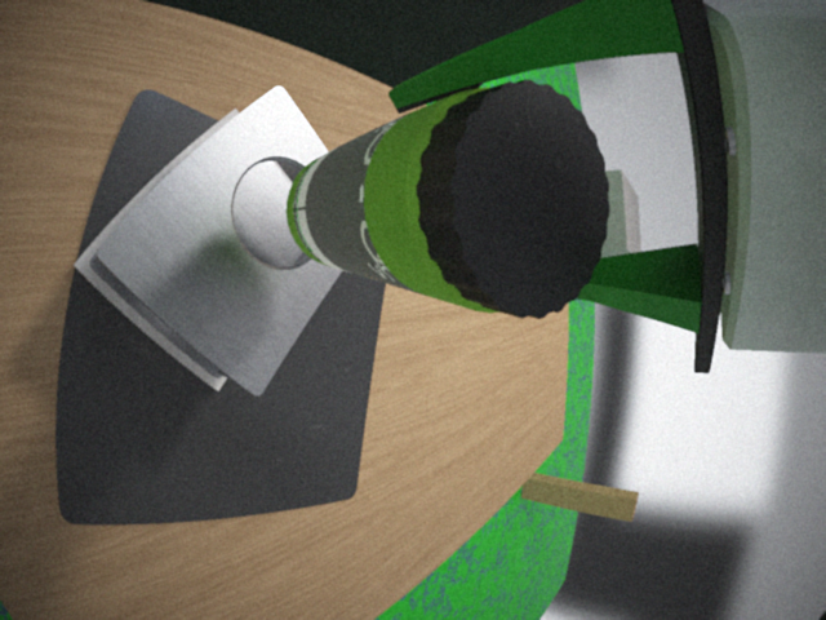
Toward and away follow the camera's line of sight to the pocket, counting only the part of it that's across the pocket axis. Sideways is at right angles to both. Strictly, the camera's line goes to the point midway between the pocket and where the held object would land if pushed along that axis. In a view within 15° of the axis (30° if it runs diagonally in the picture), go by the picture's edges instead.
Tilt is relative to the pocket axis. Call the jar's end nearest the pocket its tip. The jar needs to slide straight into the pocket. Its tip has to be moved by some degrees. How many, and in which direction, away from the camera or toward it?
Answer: 21.3 degrees, toward the camera.
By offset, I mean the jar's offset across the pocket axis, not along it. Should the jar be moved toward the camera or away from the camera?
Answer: toward the camera
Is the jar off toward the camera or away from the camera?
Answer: away from the camera
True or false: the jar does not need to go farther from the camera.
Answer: True
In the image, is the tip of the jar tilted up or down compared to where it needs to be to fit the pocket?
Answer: up
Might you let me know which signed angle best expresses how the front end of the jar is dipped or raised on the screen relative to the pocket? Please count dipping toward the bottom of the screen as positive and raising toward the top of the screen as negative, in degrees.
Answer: -2.1°
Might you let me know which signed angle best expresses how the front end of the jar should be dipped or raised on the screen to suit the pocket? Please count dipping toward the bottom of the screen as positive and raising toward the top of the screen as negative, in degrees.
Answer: +2.1°
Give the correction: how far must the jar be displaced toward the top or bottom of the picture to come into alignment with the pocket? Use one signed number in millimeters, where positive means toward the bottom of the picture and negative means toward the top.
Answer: -7.0 mm
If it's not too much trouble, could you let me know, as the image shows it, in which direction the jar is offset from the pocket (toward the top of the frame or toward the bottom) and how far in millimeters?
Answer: Toward the bottom of the frame, 7.0 mm
